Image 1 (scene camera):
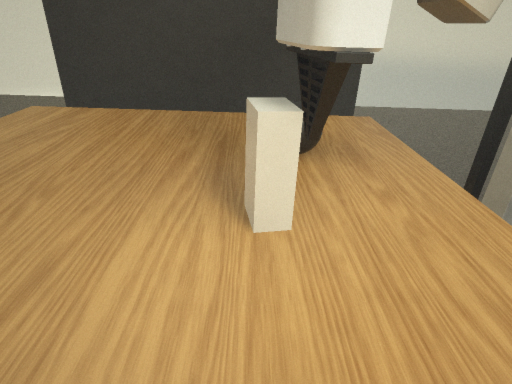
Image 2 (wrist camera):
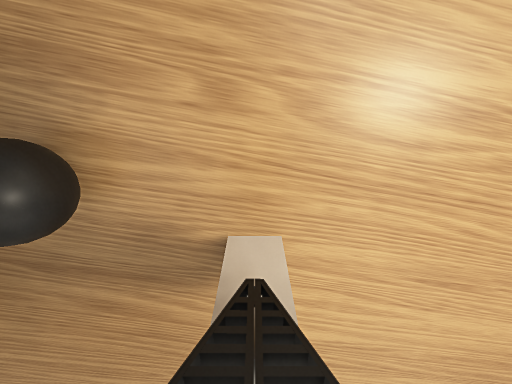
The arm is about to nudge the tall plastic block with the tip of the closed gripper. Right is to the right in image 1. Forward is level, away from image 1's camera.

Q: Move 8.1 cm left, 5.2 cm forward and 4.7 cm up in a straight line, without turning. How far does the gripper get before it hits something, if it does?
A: About 1.9 cm
